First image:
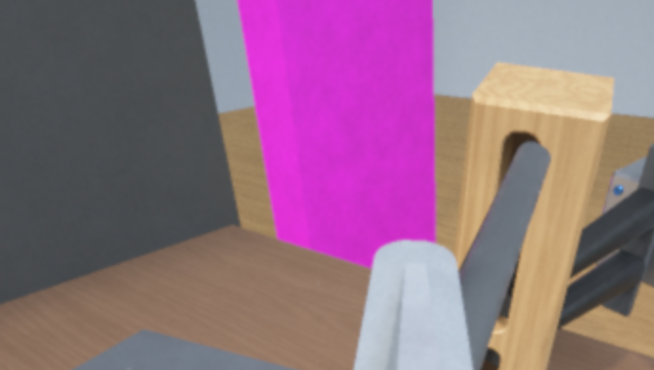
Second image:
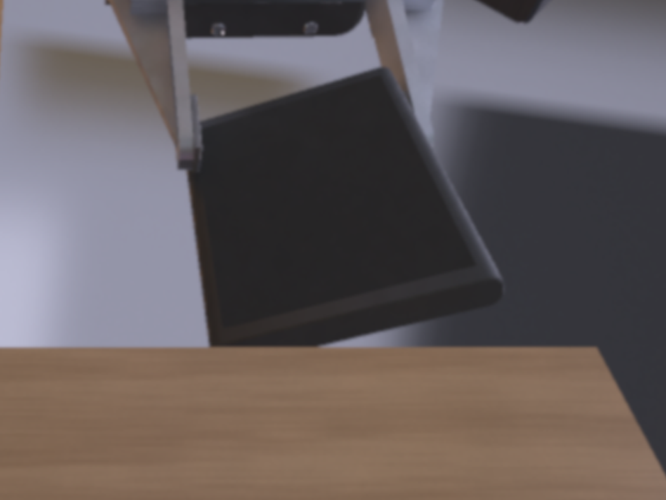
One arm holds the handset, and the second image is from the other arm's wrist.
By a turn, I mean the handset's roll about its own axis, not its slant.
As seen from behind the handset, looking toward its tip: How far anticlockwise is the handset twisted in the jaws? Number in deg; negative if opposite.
-18
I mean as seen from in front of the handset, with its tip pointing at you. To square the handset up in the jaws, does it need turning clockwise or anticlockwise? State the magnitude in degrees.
Clockwise, 18°
